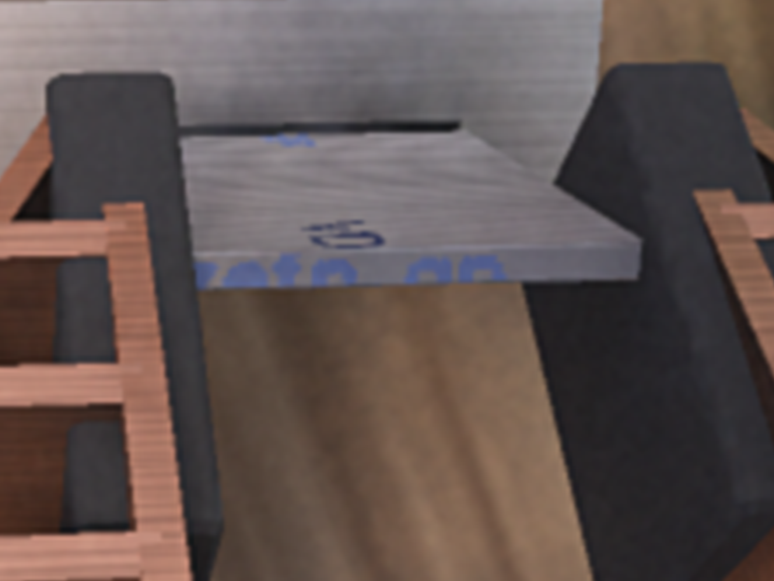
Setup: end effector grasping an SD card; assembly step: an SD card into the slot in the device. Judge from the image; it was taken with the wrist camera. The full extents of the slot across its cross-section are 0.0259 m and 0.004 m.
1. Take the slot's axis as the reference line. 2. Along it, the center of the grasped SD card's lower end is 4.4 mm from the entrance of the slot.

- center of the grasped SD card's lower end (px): (299, 149)
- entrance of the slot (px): (286, 150)
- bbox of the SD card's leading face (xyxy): [130, 131, 466, 167]
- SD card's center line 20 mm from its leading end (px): (365, 214)
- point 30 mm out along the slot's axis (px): (387, 252)
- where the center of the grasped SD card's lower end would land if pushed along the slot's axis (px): (287, 137)

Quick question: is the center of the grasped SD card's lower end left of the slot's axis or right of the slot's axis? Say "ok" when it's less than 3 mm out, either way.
ok

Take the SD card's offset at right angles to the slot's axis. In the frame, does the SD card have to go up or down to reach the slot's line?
It has to go down in the frame.

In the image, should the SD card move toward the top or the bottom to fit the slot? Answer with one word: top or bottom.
bottom

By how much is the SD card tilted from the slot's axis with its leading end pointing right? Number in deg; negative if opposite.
0
